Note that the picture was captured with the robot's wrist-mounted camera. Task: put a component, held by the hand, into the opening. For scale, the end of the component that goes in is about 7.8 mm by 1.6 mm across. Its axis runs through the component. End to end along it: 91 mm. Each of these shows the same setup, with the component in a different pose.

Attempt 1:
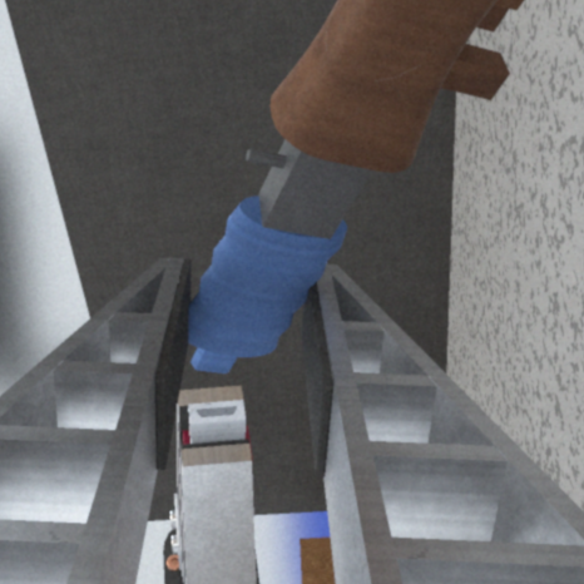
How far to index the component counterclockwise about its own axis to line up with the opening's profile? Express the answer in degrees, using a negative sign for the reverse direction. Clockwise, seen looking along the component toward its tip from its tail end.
+2

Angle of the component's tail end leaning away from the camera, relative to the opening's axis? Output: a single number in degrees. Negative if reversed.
-5

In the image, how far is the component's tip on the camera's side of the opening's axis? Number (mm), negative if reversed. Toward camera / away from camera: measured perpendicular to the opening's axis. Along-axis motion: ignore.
+1

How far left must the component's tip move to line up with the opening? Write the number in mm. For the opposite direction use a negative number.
-1

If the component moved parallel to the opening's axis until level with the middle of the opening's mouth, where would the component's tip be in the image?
(211, 415)

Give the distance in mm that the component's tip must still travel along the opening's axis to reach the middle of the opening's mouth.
15 mm

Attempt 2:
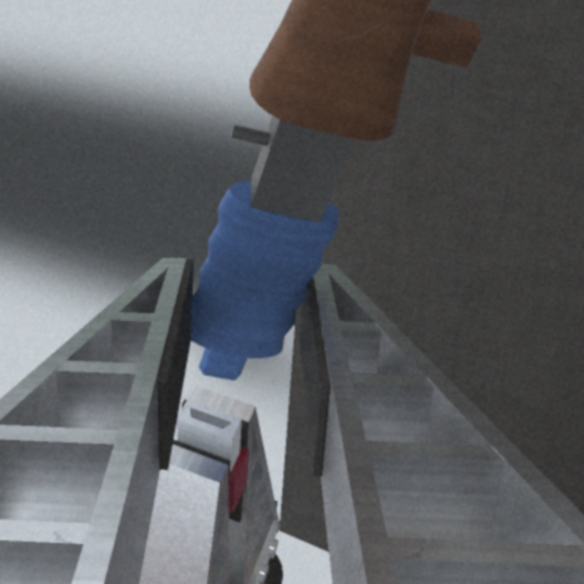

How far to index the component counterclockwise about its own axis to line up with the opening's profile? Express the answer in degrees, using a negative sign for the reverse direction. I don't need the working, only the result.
-20

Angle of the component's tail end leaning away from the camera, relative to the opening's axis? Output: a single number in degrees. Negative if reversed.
0

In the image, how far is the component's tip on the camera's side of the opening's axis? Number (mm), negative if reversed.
-4

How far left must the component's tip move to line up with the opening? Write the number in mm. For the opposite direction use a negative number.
+2

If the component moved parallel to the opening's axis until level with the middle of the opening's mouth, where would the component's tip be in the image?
(218, 399)

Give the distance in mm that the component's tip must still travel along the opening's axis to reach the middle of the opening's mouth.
8 mm

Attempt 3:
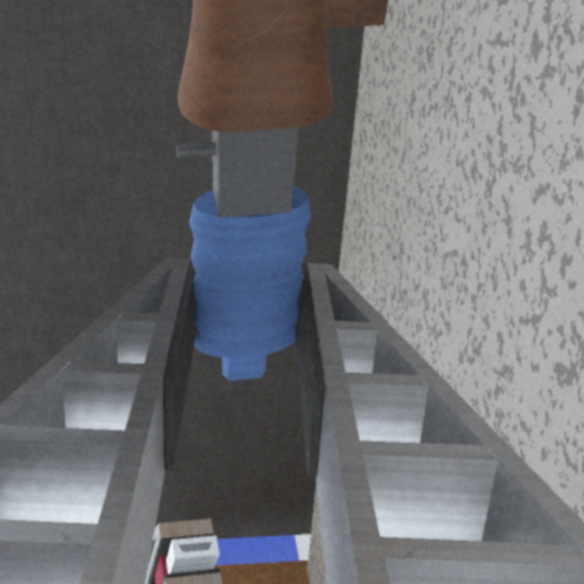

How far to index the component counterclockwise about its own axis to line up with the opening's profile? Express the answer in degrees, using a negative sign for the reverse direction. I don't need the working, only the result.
+3

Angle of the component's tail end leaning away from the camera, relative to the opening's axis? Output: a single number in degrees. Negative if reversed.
-3

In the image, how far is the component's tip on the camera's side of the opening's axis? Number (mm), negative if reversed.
-1

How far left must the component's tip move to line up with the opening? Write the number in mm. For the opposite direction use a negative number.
-1

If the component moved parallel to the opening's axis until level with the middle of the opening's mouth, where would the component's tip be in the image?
(193, 540)

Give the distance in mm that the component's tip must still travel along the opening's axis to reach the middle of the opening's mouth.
66 mm

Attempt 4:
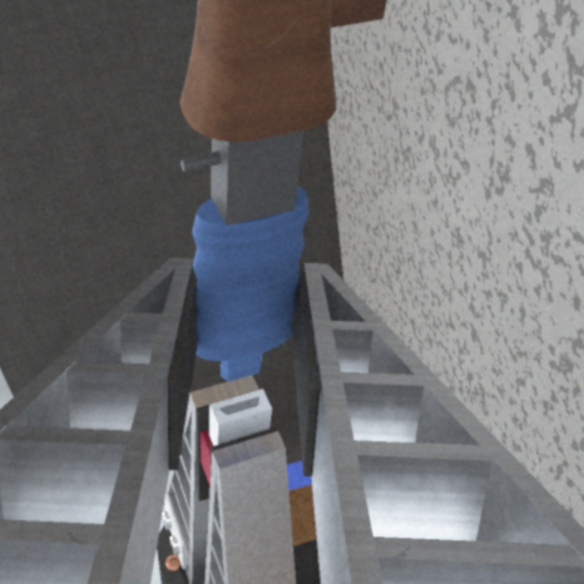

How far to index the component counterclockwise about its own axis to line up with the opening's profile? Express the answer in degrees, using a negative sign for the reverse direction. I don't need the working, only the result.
0

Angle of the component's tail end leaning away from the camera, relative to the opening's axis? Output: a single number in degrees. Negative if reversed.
0

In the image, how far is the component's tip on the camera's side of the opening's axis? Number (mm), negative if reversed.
0

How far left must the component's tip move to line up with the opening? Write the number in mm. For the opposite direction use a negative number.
0

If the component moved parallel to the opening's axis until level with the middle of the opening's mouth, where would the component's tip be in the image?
(240, 406)

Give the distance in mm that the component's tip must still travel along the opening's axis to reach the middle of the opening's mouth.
11 mm

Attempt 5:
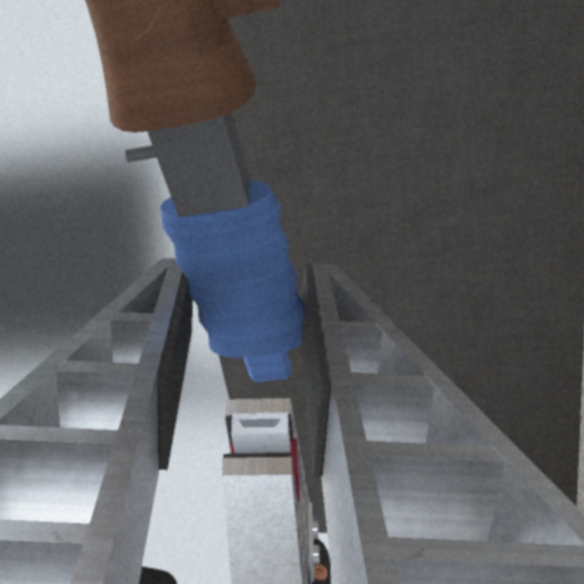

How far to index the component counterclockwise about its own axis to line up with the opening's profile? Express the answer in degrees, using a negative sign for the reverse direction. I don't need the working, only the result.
0

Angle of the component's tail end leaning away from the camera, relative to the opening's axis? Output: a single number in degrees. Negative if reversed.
+2

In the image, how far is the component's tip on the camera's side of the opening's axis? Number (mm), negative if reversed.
+2

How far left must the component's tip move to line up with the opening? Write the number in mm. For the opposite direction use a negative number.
+3

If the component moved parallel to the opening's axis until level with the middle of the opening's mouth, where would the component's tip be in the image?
(276, 428)

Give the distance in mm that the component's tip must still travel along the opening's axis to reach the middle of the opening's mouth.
16 mm
